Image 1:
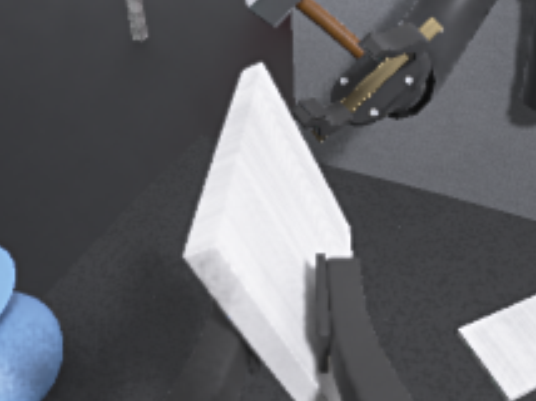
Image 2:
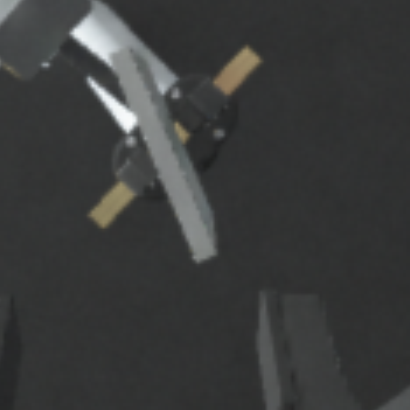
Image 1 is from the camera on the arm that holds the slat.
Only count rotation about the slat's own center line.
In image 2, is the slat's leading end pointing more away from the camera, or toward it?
Toward
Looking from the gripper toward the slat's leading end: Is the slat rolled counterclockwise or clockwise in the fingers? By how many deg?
Counterclockwise, 24.0°
